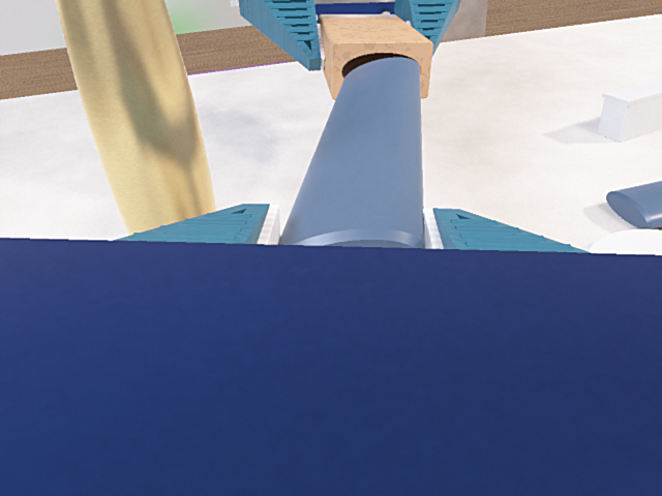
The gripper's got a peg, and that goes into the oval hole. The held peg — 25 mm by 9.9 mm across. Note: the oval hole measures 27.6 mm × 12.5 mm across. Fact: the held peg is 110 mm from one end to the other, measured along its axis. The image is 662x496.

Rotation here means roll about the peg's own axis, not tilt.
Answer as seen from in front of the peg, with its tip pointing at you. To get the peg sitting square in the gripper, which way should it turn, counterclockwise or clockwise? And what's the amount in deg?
15° counterclockwise
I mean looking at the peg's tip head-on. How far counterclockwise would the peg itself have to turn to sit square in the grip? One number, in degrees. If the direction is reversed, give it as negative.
15
